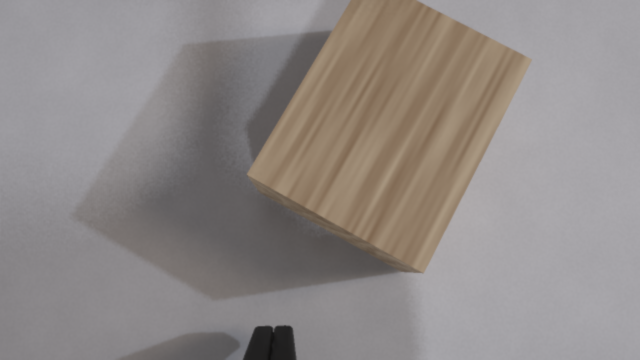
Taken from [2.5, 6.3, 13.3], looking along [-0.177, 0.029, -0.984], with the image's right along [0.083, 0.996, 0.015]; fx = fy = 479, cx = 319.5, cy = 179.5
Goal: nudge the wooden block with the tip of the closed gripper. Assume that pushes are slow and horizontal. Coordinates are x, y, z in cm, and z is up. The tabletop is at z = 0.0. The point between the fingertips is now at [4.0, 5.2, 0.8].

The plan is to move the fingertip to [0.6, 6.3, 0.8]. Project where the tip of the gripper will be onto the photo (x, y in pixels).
[307, 192]

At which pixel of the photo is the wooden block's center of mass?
[384, 131]

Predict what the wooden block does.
It slides, and turns clockwise by about 5° (seen from above).
